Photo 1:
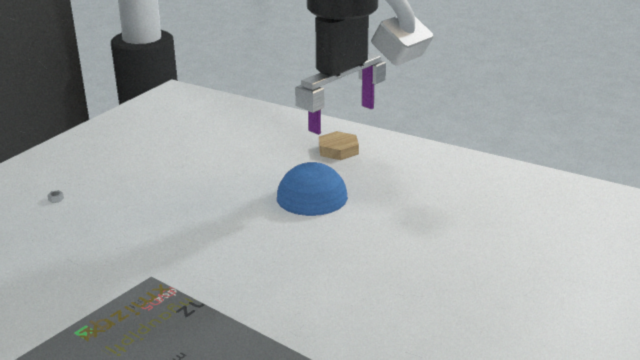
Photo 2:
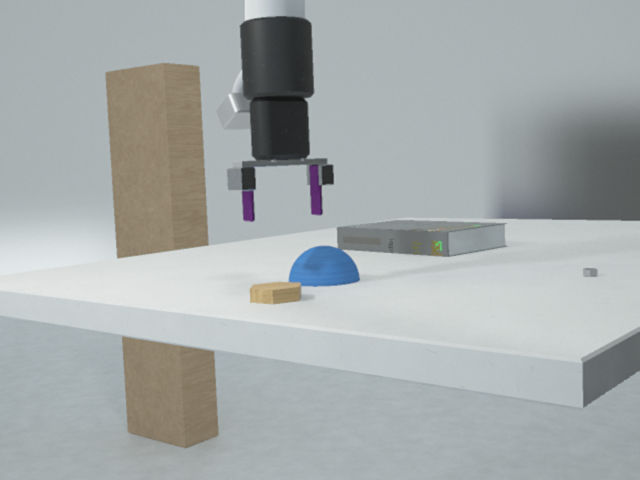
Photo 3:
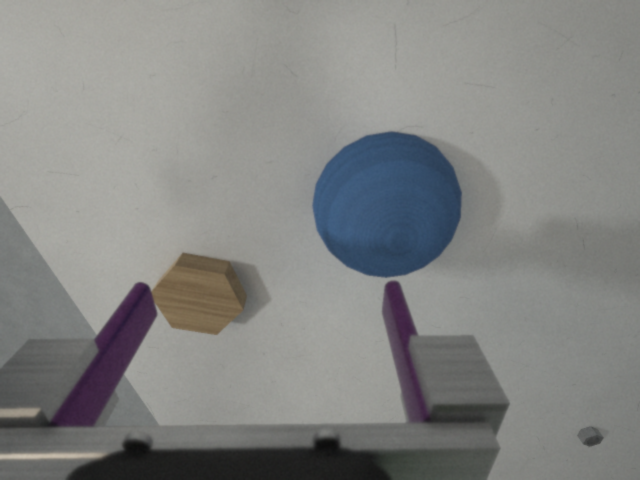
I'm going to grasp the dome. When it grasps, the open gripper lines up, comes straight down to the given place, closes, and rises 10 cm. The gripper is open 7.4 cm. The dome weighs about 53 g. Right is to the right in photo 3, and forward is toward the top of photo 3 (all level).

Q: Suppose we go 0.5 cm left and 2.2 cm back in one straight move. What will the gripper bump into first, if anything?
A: Nothing
